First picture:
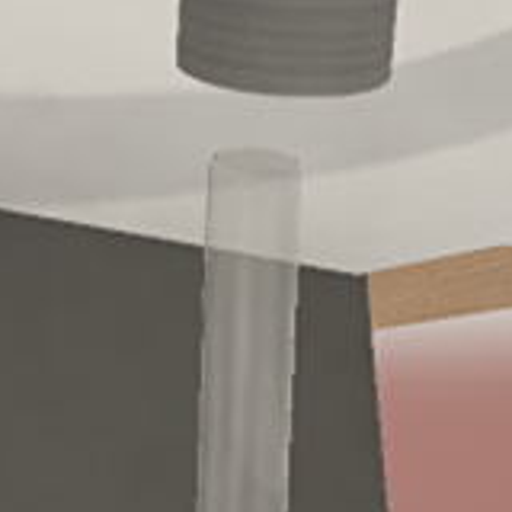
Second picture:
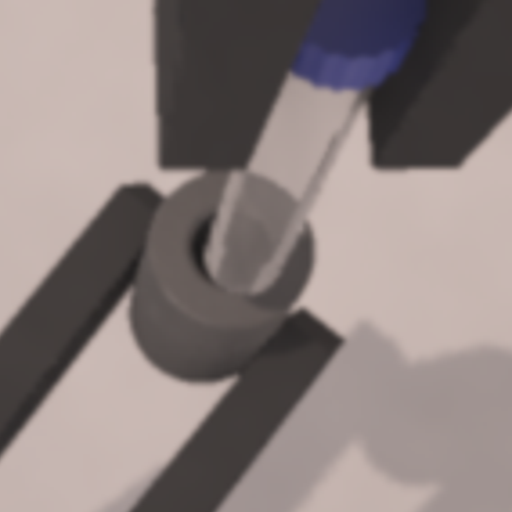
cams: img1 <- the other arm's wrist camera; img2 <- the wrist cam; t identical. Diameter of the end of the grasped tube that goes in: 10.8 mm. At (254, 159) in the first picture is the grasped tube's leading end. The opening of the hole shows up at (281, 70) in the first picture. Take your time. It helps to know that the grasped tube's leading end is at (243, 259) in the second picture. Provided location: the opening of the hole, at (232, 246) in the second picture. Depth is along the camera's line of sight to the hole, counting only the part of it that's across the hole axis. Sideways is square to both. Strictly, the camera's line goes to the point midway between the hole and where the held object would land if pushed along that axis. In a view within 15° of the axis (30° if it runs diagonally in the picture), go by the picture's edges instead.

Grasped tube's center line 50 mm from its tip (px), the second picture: (297, 128)
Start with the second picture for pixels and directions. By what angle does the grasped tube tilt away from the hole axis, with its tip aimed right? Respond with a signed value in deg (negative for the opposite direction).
2
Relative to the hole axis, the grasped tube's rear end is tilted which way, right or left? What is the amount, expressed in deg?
Left, 2 degrees
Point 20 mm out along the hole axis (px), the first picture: (270, 231)
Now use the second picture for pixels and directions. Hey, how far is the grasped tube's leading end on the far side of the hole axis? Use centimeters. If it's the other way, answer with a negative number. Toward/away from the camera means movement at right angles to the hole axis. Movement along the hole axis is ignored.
-0.4
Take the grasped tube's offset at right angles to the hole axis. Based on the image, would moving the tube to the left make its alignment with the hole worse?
No
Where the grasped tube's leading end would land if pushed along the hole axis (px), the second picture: (233, 278)
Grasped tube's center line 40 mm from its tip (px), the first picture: (242, 472)
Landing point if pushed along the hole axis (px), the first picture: (260, 78)
